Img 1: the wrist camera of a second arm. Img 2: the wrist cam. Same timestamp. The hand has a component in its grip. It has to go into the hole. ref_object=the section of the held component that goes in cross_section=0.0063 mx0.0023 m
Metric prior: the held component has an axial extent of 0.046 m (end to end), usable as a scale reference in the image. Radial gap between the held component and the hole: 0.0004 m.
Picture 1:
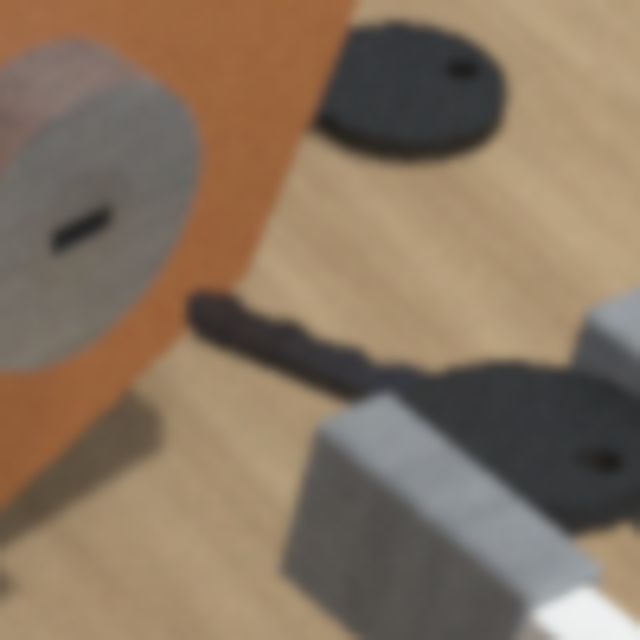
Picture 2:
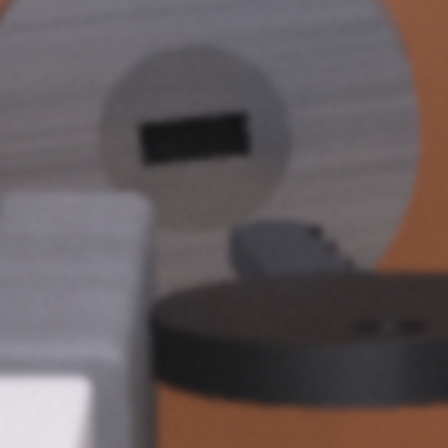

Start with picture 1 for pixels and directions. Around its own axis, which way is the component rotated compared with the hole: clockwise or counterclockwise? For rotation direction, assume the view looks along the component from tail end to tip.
Clockwise
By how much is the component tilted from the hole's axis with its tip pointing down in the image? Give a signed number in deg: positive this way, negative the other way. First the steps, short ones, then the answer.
Tip at (191, 303)
30 mm back along its center line: (478, 426)
If it were straight, that would be at (441, 482)
The difference has a component of 67.6 px up in the image
At about 12.23 px/mm, that's 67.6 / 12.23 = 5.5 mm
Its tail end leans asin(5.5 / 30) = 11° that way, so its tip points down in the image
So: 11
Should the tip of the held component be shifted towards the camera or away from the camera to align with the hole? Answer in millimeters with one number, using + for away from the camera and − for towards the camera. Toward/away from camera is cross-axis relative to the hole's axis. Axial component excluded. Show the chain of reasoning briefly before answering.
Picture 1: tip at (191, 303), hole at (81, 229)
Picture 2: tip at (273, 237), hole at (194, 138)
Let g be the gap along the axis, d the offset away from picture 1's camera, and s the offset downward in picture 1
s ≈ -0.3 mm
In picture 1 it looks 11.5 mm out along the axis: 0.83 g + 0.56 d = 11.5
In picture 2 it looks 5.0 mm across the axis (right is positive): 0.78 d - 0.62 s = 5.0
Solving: g = 9.7 mm, d = 6.2 mm
So: -6.2
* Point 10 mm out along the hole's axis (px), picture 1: (159, 286)
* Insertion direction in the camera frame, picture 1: [-0.65, -0.54, 0.54]
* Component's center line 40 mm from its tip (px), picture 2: (384, 353)
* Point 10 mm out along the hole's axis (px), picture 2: (193, 180)
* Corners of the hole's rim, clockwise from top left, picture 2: (136, 122), (246, 110), (252, 155), (142, 167)
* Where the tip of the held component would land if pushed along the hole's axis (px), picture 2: (271, 195)
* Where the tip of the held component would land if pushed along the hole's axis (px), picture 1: (115, 249)
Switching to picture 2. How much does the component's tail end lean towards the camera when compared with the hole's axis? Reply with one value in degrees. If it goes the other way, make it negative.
8
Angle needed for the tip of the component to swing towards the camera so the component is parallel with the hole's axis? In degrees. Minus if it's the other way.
8
